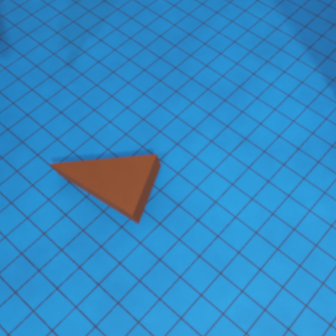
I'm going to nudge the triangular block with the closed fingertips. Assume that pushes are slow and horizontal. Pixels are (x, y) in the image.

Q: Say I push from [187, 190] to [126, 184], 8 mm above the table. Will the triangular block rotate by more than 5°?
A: No.
